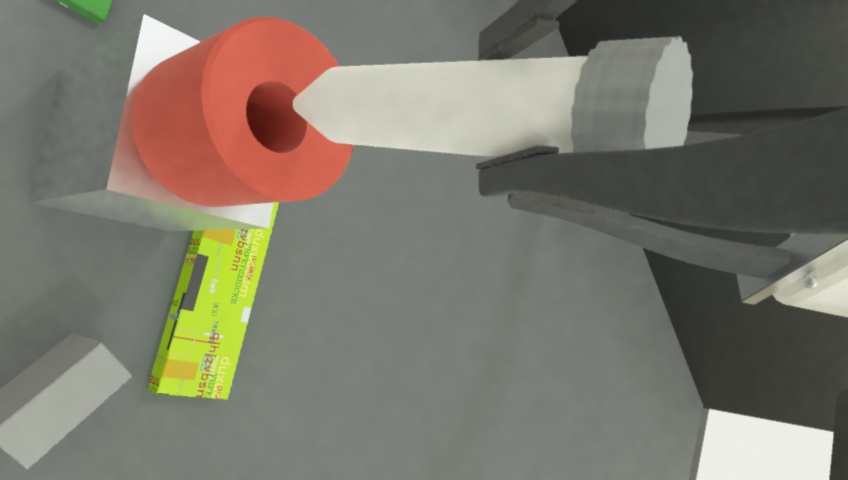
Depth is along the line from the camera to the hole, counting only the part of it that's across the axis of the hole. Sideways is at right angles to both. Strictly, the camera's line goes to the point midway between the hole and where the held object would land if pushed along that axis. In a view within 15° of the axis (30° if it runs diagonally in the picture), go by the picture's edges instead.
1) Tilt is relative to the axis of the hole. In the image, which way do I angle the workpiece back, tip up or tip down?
Tip down
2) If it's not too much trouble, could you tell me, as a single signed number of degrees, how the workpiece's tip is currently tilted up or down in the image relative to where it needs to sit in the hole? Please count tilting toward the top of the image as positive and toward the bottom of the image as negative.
+10°
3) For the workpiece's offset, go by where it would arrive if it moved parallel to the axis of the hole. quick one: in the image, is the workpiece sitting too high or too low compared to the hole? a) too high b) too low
a
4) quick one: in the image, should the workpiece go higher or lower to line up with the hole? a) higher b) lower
b
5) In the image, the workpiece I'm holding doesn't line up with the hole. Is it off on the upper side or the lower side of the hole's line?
upper
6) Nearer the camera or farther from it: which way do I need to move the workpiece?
Nearer the camera.
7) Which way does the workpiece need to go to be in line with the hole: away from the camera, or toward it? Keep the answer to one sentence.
It needs to go toward the camera.
